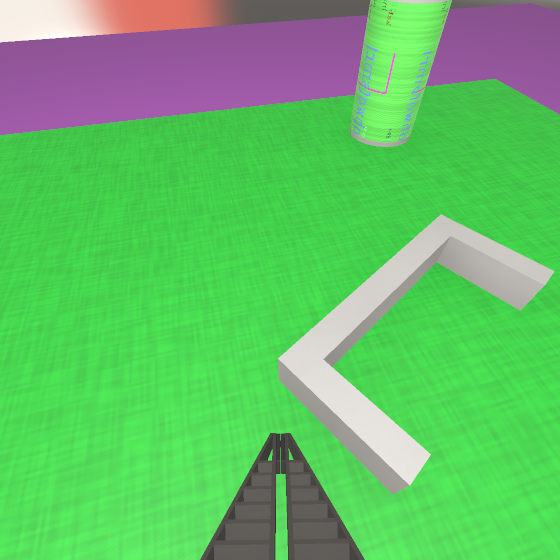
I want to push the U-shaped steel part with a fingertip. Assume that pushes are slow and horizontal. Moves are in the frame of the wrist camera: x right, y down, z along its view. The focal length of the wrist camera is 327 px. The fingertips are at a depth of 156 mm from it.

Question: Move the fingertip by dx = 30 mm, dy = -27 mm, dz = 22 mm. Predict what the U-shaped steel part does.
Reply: It slides along with almost no turn.

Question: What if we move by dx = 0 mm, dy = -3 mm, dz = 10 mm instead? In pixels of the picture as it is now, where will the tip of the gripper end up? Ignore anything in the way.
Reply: (280, 422)

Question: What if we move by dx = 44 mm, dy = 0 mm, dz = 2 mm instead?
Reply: (371, 436)
